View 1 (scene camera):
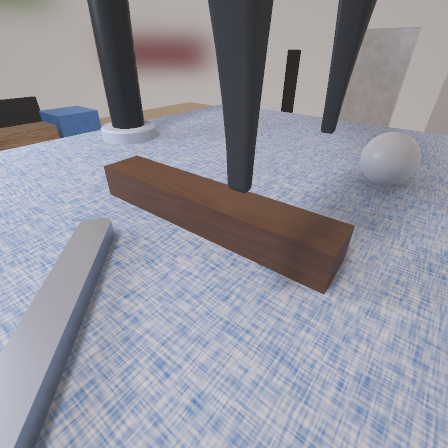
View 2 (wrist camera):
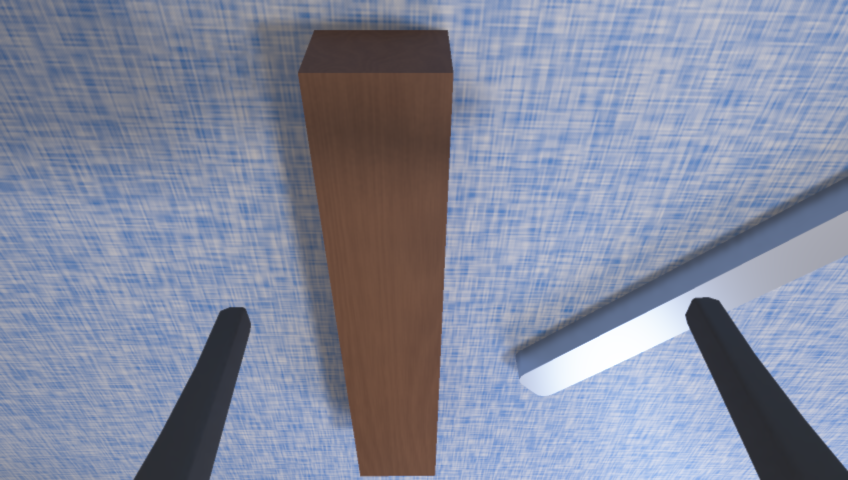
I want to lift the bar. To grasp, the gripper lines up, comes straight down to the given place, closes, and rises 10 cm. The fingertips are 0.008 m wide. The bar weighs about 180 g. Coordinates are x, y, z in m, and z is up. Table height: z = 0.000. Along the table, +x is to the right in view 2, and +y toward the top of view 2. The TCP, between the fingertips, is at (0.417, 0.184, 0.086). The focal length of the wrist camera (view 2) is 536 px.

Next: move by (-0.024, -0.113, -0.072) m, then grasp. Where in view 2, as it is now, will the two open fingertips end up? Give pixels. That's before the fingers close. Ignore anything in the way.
(285, 358) and (500, 353)

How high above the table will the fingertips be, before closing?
0.013 m

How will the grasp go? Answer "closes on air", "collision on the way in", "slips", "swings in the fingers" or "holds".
holds

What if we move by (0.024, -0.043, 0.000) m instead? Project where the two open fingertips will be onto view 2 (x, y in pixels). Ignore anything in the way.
(364, 415) and (721, 408)

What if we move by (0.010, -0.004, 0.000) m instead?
(293, 328) and (723, 319)
